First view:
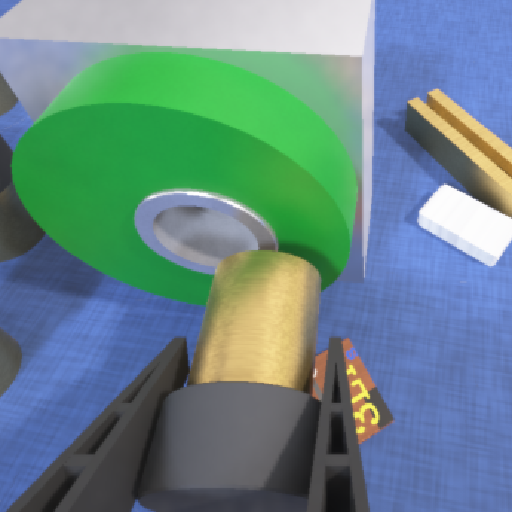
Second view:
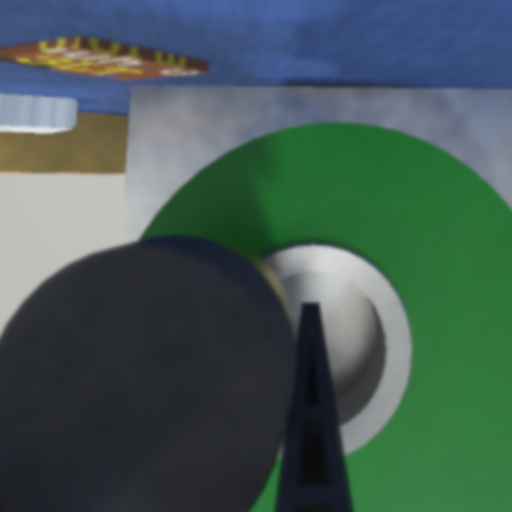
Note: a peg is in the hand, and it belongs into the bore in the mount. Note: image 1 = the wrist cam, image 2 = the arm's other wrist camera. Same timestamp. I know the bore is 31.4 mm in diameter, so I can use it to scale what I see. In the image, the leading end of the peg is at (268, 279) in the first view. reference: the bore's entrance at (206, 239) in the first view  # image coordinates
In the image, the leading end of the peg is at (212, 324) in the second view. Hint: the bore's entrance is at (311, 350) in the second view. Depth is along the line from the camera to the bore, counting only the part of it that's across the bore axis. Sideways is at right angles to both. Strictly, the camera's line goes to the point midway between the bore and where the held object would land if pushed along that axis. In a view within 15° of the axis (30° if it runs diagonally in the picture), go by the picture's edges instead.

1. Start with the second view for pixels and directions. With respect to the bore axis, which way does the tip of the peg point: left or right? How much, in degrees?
Right, 5 deg
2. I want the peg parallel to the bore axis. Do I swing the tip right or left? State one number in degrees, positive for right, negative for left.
-5
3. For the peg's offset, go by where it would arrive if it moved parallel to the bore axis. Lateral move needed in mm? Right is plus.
19.7 mm
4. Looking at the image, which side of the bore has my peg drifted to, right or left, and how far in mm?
Left, 19.7 mm
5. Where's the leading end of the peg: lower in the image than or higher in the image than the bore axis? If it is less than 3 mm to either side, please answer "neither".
Higher
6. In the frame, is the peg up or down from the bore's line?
It's up from the line in the frame.
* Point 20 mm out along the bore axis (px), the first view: (182, 301)
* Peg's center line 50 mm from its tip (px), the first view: (235, 483)
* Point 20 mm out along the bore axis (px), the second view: (315, 374)
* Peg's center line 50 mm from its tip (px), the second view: (140, 396)
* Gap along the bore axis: 7.7 mm
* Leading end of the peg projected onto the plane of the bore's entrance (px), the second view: (216, 317)
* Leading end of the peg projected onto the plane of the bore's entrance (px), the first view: (274, 256)
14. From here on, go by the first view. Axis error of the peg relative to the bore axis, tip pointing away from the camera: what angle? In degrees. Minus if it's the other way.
2
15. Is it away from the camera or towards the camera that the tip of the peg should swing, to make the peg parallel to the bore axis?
Towards
